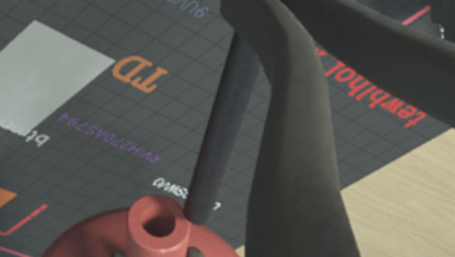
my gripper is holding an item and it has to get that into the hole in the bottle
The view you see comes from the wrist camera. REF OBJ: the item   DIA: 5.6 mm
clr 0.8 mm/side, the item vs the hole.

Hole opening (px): [158, 221]
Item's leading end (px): [196, 212]
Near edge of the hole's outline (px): [155, 237]
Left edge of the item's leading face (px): [182, 209]
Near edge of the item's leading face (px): [194, 224]
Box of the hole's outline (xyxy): [140, 205, 175, 237]
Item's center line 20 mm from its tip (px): [214, 155]
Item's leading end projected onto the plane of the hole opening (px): [195, 219]
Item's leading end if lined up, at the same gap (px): [159, 215]
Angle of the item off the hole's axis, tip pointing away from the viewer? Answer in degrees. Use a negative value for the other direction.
-1.5
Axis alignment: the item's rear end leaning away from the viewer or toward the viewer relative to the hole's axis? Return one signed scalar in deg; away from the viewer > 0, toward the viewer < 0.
+1.5
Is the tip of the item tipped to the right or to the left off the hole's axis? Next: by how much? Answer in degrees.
3.6 degrees left
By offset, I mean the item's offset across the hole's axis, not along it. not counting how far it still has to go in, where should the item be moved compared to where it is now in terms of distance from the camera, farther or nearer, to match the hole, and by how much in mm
nearer, 2.5 mm
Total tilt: 3.9 degrees
